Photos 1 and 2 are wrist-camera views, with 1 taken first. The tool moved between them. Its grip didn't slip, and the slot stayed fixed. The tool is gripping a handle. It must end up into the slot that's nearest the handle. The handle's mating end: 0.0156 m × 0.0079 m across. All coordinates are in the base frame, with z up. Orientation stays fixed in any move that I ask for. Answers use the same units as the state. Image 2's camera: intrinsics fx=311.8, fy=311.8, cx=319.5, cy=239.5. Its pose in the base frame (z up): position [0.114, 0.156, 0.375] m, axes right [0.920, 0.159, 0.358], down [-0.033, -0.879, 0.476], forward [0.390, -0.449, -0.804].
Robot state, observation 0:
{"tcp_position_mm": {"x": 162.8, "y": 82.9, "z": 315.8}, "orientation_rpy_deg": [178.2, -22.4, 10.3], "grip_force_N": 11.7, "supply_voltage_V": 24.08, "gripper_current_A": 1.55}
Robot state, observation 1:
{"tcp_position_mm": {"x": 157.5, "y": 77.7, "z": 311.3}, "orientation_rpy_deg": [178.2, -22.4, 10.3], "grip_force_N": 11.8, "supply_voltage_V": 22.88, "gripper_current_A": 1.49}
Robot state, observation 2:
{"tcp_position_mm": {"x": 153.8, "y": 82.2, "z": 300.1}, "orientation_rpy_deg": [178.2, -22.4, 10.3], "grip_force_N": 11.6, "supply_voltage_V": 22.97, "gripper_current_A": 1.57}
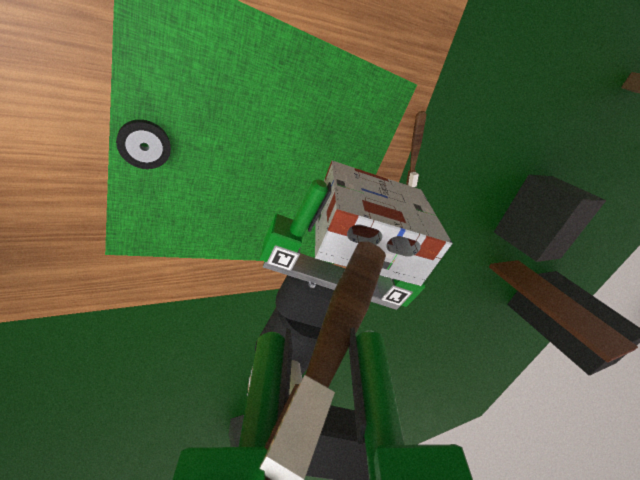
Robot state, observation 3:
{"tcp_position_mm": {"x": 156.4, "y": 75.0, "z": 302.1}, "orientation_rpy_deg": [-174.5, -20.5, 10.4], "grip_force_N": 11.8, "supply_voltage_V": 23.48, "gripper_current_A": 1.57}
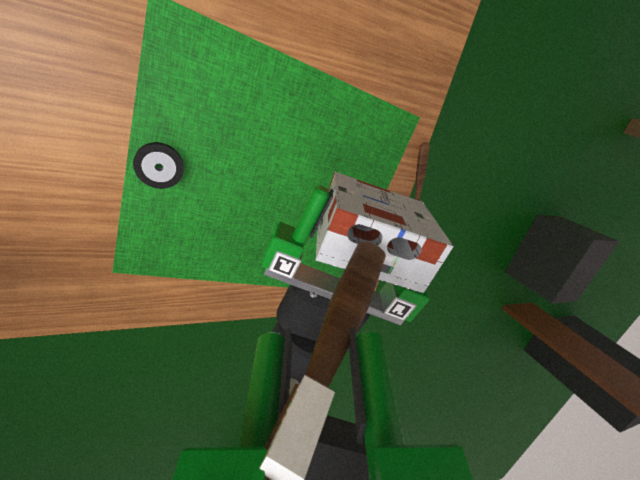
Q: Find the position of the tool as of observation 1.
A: {"x": 157.5, "y": 77.7, "z": 311.3}
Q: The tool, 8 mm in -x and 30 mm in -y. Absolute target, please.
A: {"x": 148.4, "y": 45.0, "z": 302.1}
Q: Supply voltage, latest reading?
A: 23.48 V
